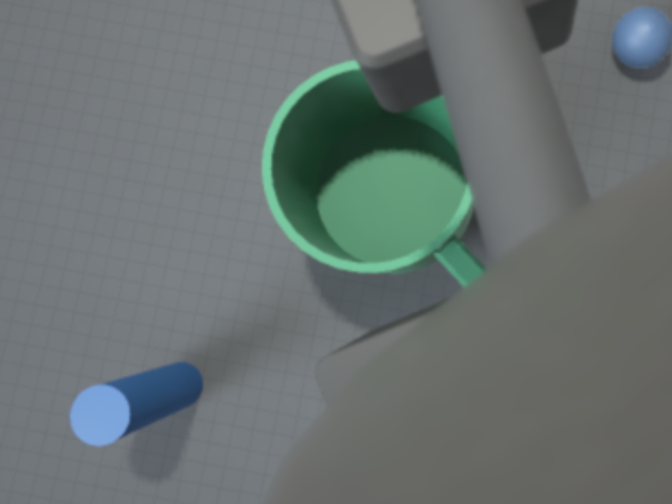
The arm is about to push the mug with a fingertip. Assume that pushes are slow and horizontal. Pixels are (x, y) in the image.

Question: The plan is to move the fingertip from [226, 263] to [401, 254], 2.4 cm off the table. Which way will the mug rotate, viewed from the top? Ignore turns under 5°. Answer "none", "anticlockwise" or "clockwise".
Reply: anticlockwise
